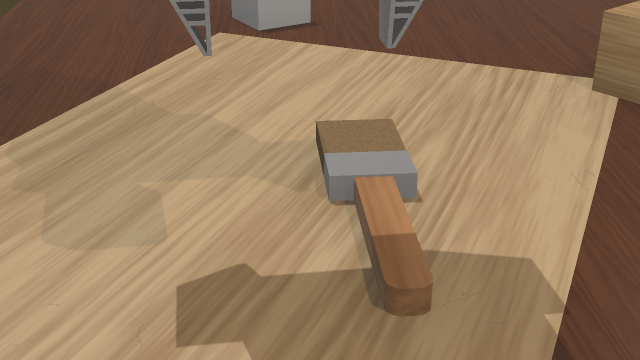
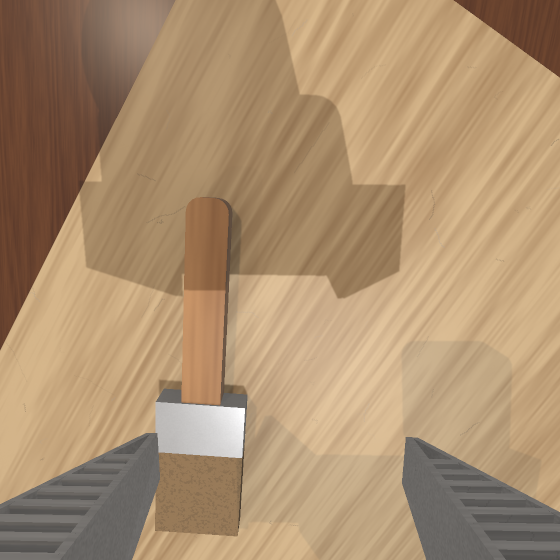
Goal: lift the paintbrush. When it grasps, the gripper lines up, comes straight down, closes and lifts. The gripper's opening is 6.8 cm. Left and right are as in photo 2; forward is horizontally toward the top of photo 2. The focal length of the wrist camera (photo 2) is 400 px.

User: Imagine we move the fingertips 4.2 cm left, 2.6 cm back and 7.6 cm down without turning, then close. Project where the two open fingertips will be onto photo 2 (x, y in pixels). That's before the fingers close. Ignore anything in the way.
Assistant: [123, 403] and [265, 405]

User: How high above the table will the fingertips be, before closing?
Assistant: 0.7 cm

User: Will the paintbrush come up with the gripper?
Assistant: Yes
